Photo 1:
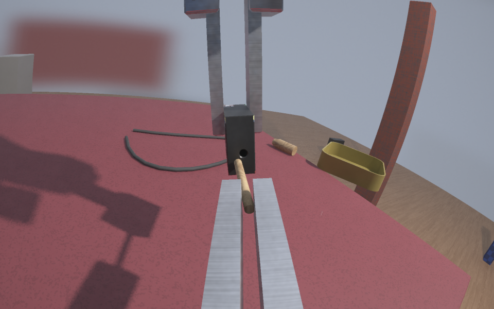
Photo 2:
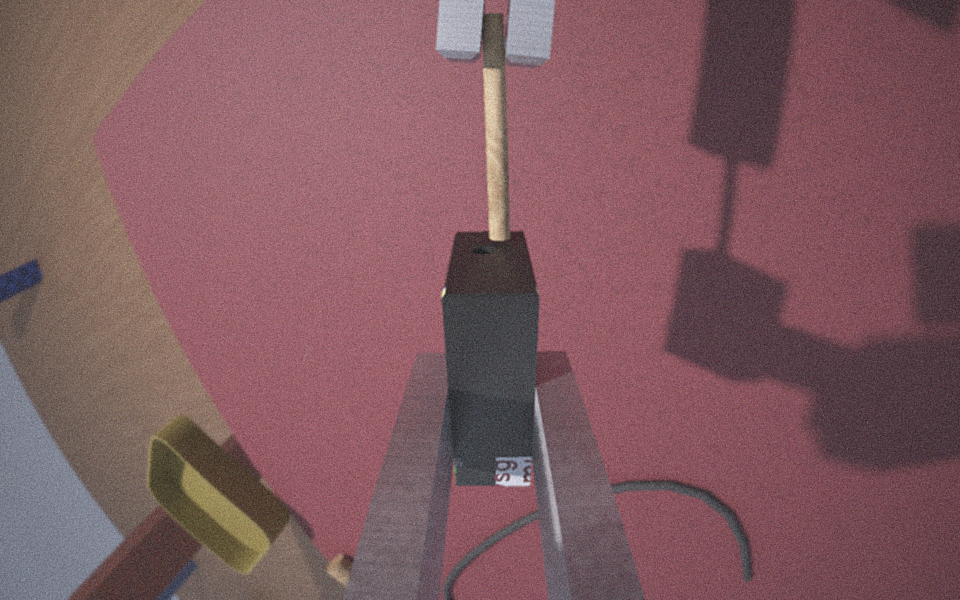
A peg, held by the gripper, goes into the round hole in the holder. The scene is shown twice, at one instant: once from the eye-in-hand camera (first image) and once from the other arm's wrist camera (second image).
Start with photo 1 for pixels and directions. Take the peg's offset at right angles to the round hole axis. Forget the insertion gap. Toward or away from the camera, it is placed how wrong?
Too far away from the camera
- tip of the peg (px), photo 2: [499, 237]
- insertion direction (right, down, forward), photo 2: [0.02, 0.90, 0.44]

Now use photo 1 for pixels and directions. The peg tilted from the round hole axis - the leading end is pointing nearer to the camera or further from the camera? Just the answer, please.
nearer

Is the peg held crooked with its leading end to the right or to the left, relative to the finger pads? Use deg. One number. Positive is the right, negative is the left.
-7
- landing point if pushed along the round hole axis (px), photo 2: [499, 241]
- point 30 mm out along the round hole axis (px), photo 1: [250, 177]
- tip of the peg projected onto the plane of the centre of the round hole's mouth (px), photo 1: [237, 161]
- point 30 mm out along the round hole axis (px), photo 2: [479, 92]
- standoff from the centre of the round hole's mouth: 0.9 mm
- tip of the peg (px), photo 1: [237, 162]
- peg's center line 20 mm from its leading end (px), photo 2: [496, 138]
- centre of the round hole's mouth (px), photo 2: [483, 249]
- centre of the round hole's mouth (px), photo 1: [243, 153]

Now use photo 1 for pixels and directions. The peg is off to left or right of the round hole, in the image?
Left

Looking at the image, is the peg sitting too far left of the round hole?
Yes
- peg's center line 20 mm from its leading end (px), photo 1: [242, 179]

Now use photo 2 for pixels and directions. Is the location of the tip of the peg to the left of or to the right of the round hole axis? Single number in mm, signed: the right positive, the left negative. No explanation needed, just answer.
3.3

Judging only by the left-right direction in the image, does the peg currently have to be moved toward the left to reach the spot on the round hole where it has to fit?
Yes
